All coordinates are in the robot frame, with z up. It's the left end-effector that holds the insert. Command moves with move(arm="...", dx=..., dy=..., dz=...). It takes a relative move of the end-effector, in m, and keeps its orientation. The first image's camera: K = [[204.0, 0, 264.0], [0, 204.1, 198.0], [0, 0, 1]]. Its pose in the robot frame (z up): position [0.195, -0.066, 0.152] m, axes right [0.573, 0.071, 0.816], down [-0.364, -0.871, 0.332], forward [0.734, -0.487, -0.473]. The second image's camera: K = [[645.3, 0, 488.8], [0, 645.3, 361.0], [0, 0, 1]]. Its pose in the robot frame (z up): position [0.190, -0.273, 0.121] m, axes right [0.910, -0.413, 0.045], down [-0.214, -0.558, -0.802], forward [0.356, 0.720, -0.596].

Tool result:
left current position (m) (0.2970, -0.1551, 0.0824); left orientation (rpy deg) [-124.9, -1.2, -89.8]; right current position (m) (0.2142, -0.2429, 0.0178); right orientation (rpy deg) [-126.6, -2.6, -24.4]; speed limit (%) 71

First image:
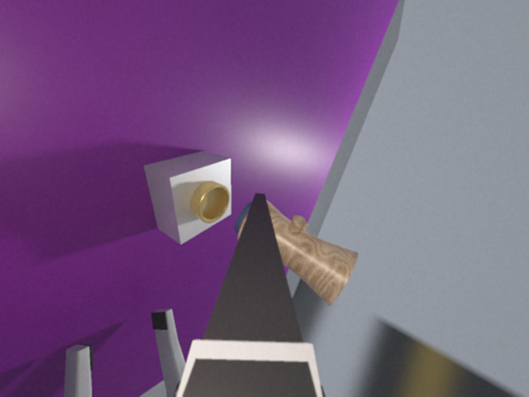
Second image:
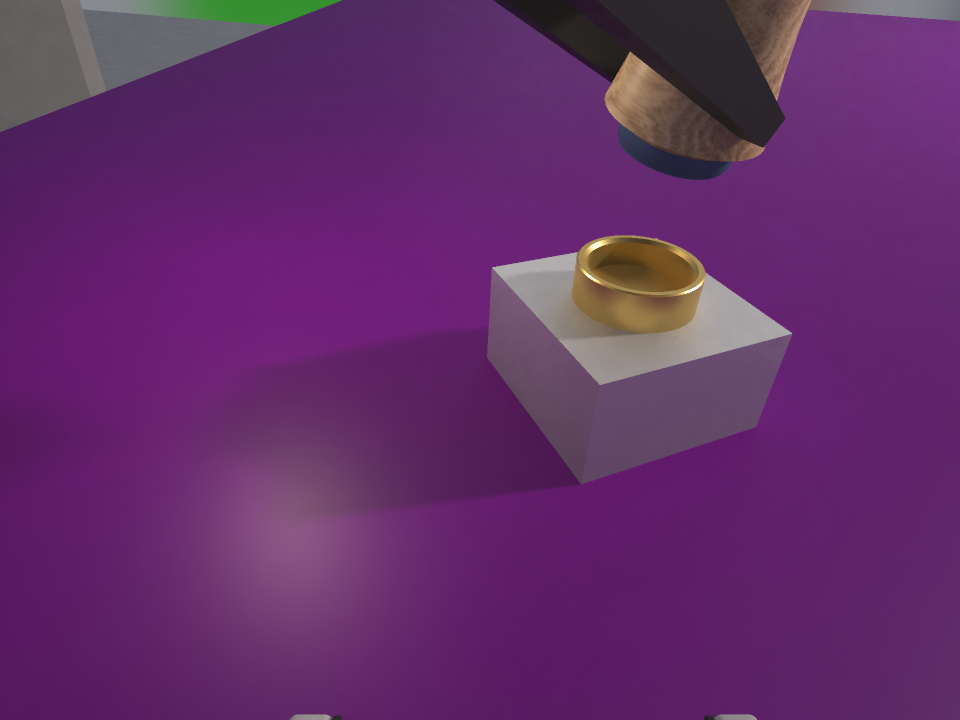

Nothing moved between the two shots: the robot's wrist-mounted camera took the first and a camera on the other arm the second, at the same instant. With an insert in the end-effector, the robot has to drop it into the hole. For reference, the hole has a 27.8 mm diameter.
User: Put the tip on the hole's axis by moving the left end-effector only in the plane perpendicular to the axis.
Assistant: move(arm="left", dx=-0.0023, dy=0.0000, dz=0.0000)
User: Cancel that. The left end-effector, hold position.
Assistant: move(arm="left", dx=0.0000, dy=0.0000, dz=0.0000)
